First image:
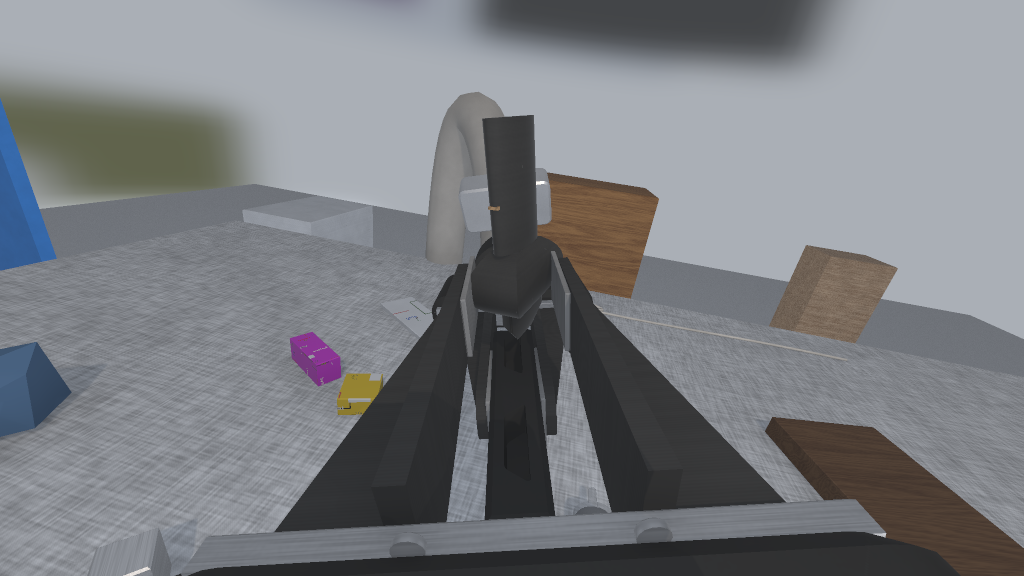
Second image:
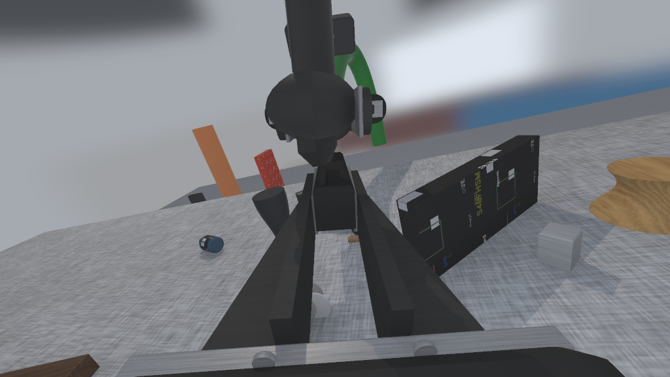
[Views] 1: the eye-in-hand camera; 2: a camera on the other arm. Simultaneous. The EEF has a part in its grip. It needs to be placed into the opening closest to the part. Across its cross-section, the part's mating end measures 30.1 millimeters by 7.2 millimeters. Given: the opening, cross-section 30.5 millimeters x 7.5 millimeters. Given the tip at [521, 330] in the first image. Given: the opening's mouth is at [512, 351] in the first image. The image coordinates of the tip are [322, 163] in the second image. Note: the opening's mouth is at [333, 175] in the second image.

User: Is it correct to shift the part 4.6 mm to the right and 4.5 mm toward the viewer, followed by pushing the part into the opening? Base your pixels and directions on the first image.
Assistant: Not yet. That move goes the wrong way. Twist the part 28 degrees anticlockwise, as seen from its tail end. Shift the part 4.6 mm to the left and 4.5 mm toward the viewer. Then guide it straight in.
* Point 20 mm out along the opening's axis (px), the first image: [509, 311]
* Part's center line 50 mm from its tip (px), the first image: [515, 219]
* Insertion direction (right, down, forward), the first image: [0.06, 0.90, 0.42]
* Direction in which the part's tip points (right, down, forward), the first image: [0.06, 0.90, 0.42]
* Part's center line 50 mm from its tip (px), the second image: [314, 50]
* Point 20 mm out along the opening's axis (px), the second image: [330, 137]
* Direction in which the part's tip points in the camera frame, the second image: [0.06, 0.95, 0.31]
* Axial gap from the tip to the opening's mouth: 7.7 mm
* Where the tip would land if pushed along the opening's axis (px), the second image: [324, 178]
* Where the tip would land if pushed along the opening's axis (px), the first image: [522, 345]
